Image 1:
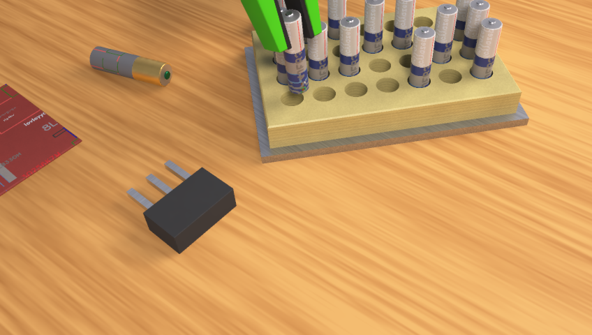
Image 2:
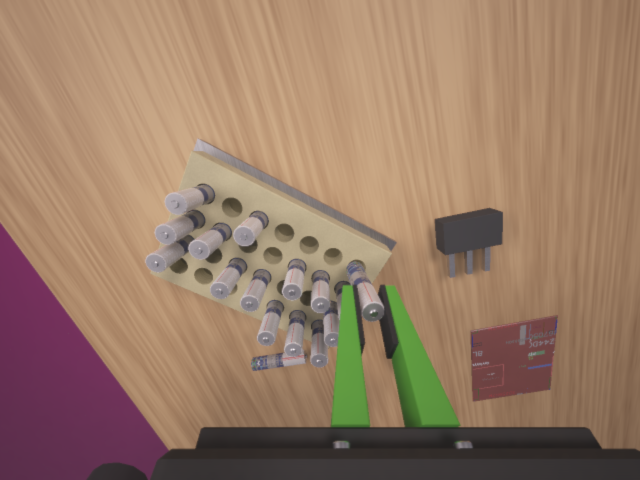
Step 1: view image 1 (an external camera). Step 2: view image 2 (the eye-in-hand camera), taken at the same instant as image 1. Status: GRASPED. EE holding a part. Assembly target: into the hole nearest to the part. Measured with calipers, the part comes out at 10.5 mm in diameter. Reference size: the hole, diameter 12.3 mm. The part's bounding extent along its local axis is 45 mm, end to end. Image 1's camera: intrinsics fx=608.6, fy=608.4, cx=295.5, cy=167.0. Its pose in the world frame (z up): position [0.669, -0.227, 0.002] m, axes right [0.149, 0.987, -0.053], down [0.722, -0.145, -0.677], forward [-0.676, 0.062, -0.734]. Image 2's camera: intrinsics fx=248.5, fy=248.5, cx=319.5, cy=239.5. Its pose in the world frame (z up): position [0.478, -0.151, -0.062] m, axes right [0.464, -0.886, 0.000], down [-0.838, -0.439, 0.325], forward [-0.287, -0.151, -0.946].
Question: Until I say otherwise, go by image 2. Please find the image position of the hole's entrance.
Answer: [356, 268]
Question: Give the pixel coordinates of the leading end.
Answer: [354, 269]
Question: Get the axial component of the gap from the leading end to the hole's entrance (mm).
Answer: 8 mm
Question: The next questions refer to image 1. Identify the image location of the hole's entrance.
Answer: [292, 98]
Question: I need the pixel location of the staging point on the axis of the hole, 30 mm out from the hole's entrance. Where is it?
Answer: [288, 51]
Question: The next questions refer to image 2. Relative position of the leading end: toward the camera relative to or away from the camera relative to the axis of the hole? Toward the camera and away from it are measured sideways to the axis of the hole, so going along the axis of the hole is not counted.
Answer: Toward
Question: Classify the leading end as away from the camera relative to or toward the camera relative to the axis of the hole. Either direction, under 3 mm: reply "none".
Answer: Toward
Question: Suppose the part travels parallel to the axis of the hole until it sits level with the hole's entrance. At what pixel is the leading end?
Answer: [352, 263]
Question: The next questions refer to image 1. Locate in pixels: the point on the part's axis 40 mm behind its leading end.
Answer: [290, 22]
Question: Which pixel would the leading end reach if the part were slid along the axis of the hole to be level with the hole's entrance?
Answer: [299, 99]
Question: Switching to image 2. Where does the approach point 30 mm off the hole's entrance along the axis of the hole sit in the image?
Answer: [364, 292]
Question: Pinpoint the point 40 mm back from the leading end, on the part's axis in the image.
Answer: [371, 307]
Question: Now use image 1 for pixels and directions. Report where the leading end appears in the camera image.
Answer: [298, 87]
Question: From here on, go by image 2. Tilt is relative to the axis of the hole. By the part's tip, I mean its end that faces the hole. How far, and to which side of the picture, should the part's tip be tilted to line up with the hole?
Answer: 3.3° to the right
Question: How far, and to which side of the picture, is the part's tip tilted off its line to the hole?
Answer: 3.3° to the left
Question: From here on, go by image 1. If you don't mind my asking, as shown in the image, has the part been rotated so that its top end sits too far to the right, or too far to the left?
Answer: Its top end sits 2.9° too far to the left.
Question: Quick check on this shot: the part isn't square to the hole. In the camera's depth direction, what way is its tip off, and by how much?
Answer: Away from the camera, 2.0°
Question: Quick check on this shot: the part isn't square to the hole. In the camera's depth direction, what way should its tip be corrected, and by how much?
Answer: Toward the camera, 2.0°
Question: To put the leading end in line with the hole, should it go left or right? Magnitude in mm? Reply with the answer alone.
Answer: Left, 4 mm
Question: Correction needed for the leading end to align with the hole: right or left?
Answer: Left
